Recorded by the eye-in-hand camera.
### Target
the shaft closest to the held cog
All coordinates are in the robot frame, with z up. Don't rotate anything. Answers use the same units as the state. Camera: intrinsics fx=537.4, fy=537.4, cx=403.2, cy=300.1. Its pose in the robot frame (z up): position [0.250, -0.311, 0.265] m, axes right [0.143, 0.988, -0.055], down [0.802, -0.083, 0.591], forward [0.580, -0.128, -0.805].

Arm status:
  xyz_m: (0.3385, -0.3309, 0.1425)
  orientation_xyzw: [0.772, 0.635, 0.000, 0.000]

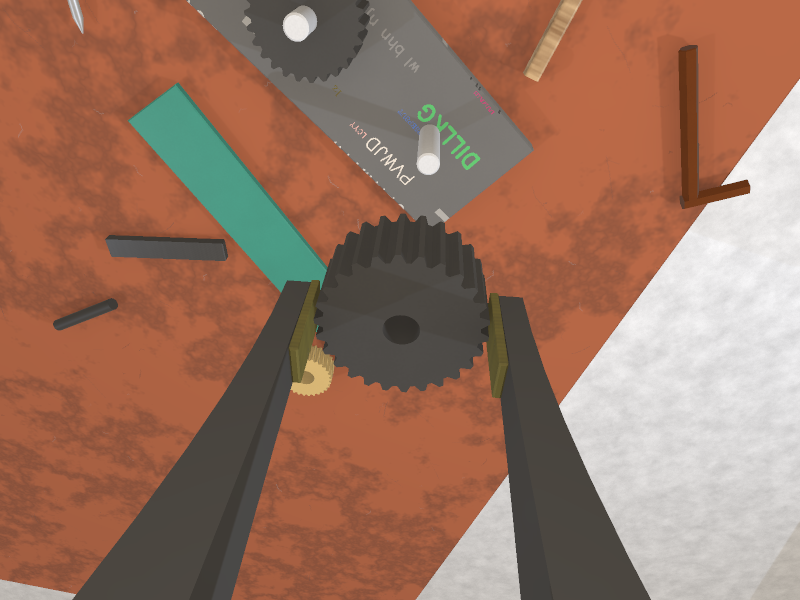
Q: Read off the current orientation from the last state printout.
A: [0.772, 0.635, 0.000, 0.000]
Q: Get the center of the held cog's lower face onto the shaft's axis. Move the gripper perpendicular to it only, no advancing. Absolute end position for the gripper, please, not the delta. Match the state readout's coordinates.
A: (0.3353, -0.3251, 0.1425)
